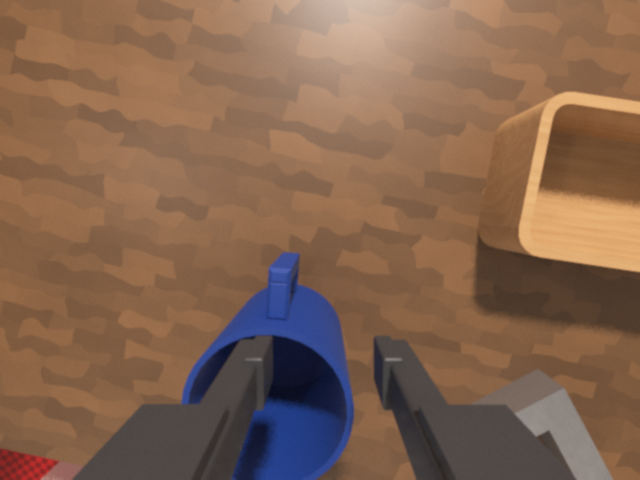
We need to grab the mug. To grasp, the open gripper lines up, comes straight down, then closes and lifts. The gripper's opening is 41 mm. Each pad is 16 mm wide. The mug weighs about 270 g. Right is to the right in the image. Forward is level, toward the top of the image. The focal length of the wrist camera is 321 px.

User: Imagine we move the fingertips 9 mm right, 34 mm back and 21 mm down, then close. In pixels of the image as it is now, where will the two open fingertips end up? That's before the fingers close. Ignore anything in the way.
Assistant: (298, 405) and (383, 405)

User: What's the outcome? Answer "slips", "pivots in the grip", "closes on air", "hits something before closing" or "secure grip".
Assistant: closes on air
